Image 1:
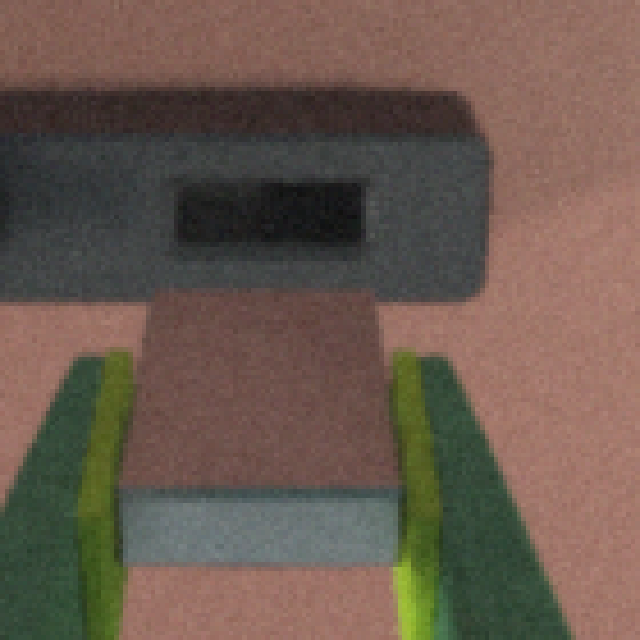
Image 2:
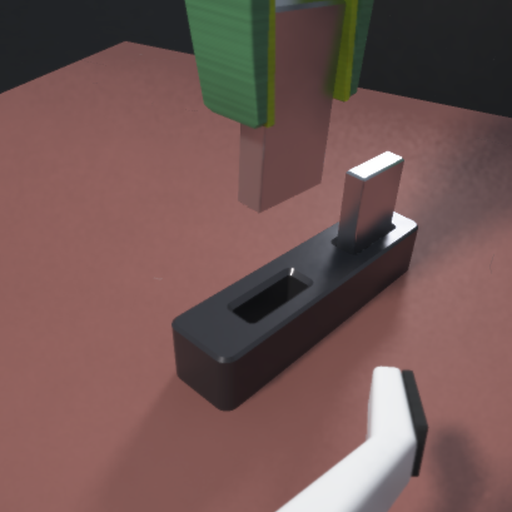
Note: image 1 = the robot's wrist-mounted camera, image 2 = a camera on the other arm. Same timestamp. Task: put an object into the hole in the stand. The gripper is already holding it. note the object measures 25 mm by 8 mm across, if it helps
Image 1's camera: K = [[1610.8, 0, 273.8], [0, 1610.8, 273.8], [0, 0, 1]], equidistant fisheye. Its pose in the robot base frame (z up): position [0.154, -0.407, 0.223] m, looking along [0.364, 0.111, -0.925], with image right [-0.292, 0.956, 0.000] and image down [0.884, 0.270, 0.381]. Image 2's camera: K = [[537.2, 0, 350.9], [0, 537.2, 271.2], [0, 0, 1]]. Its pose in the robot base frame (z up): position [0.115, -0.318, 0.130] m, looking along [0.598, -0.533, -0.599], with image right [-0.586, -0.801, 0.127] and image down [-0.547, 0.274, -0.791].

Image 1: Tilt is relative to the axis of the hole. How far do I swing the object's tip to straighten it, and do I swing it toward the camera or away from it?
2°, toward the camera
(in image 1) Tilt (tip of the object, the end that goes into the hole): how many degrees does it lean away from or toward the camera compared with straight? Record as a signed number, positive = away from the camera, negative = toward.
2°
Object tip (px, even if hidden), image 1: (263, 320)
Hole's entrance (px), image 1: (268, 217)
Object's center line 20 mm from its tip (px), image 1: (262, 393)
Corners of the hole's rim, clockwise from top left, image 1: (171, 186), (366, 186), (365, 248), (172, 248)
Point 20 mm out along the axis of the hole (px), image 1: (268, 275)
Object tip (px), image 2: (281, 193)
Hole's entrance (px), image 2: (272, 294)
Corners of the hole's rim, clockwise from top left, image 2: (230, 306), (289, 270), (309, 282), (252, 321)
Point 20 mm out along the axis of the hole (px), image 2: (274, 240)
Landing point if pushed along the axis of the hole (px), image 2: (275, 294)
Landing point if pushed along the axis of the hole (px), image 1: (265, 210)
